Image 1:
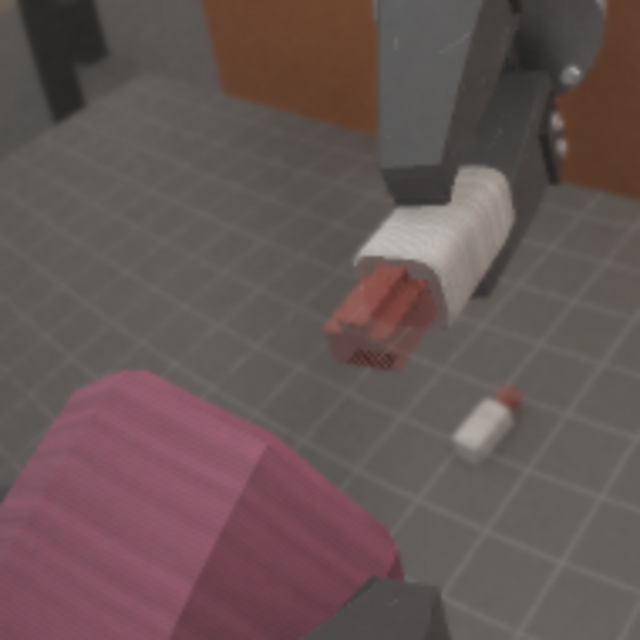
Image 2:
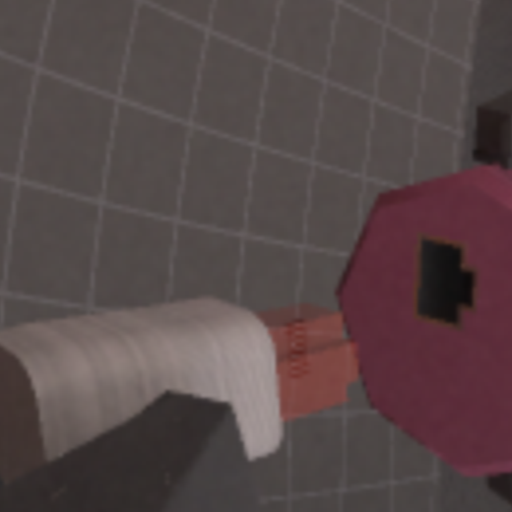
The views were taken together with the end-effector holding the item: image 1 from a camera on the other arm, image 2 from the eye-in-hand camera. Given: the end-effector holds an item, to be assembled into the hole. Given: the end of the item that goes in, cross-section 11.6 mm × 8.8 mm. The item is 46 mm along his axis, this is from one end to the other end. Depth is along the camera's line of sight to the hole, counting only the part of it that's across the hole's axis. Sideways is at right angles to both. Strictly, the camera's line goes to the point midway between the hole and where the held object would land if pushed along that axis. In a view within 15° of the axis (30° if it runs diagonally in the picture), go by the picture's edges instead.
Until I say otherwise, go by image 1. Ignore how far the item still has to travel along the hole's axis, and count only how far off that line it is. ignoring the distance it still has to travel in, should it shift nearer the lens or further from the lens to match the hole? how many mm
nearer the lens, 3.3 mm
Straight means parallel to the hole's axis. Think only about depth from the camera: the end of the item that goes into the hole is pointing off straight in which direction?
Toward the camera
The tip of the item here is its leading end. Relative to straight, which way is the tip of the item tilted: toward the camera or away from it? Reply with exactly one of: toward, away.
toward
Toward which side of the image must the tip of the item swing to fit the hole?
Right
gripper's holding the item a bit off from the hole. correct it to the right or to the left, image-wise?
to the right
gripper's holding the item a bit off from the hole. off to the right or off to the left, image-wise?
to the left
